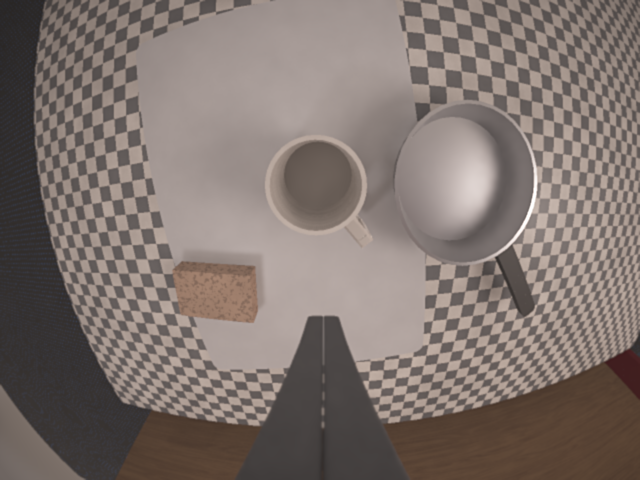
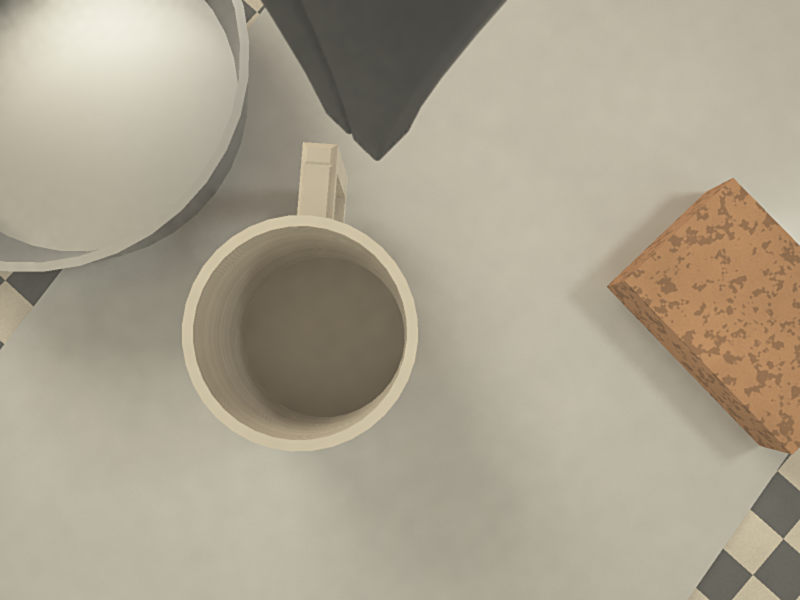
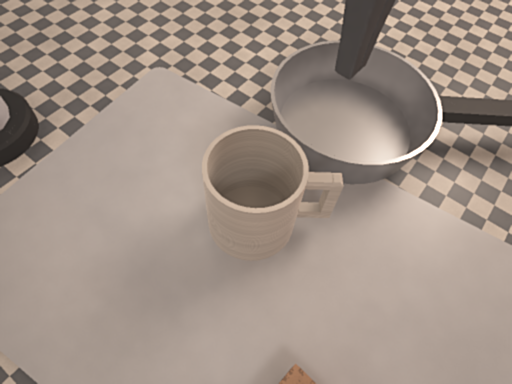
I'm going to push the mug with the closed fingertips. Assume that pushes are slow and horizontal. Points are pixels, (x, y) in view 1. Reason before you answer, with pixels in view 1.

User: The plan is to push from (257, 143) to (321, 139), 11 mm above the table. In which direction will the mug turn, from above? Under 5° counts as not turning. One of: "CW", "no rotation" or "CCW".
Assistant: Center of mass: (321, 184)
Looking along the push, its line passes 40 mm left of the center of mass.
Pushing on the left turns it clockwise.
Answer: CW
